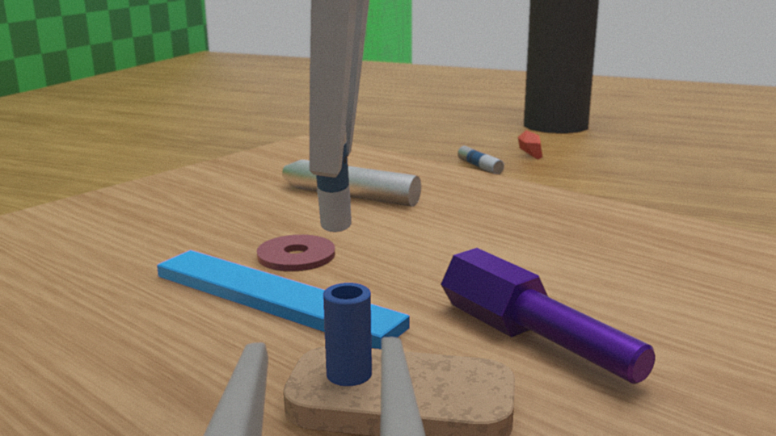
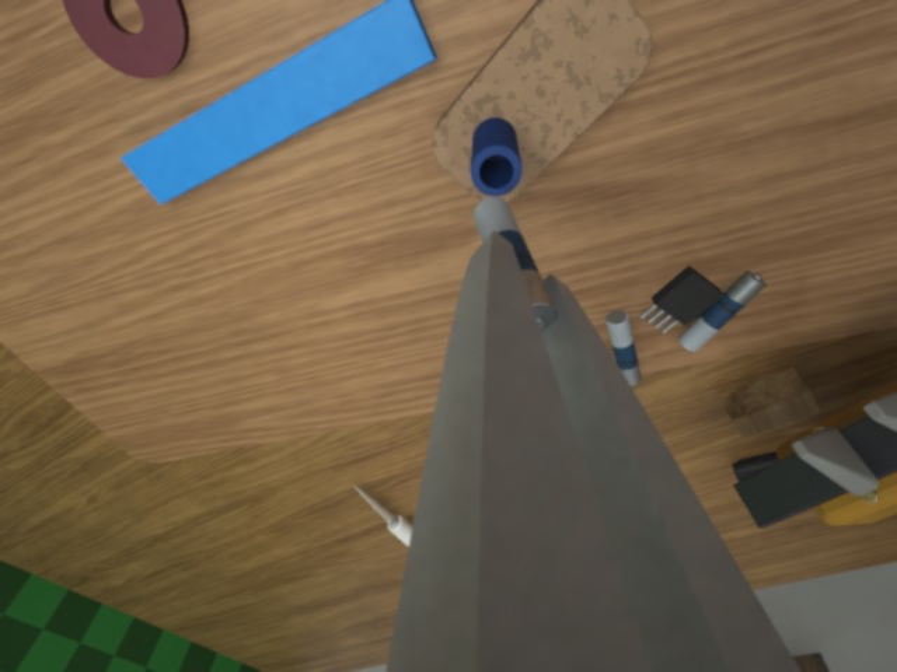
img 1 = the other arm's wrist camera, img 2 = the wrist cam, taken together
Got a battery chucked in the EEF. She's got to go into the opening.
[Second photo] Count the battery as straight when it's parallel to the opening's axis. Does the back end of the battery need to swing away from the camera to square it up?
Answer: No
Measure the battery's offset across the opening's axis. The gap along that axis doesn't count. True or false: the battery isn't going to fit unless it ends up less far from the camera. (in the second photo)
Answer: True
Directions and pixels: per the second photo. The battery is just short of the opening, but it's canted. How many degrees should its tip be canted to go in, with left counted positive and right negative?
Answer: -12°
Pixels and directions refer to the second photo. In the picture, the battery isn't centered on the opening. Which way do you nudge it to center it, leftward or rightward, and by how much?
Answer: Rightward, 2.0 mm
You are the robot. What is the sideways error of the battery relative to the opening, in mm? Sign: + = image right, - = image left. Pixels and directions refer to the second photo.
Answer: -2.0 mm
